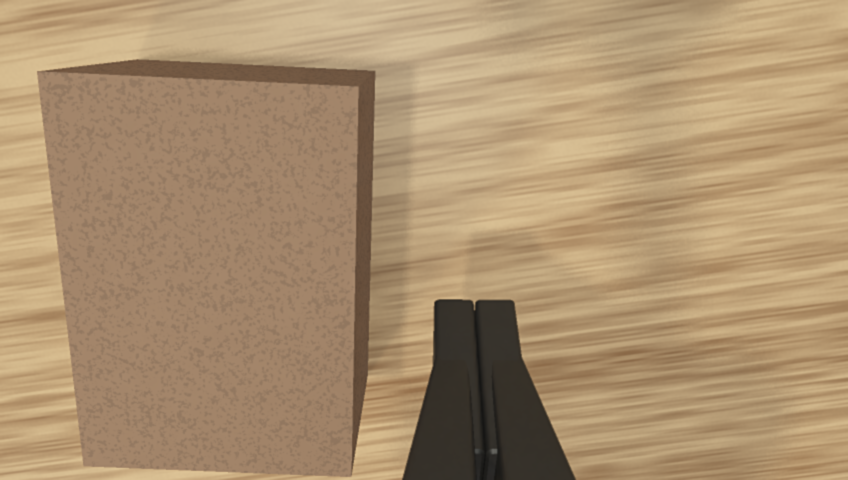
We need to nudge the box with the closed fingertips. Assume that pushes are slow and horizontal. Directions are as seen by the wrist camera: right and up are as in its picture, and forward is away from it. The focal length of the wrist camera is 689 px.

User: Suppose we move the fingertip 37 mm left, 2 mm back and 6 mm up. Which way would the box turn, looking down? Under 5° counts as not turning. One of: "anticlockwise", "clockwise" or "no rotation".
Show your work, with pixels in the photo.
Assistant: The push goes from [472, 331] to [285, 301].
In the photo, it goes mostly left.
The center of mass is at [238, 256]. Projected to the push's height, it's at [214, 285].
The push's line passes through the center of mass.
Pushing left, through the center of mass, slides it with almost no turn.
Answer: no rotation
